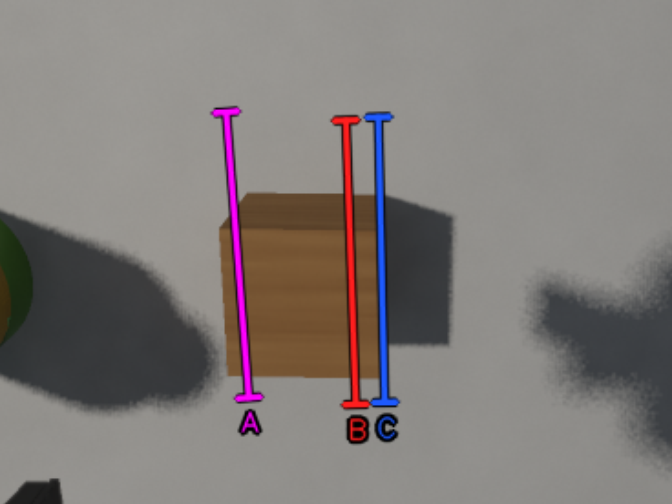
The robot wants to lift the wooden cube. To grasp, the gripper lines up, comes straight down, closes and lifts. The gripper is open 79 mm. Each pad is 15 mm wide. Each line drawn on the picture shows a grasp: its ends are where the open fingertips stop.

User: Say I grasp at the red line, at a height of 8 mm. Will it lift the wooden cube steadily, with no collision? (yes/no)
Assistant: yes
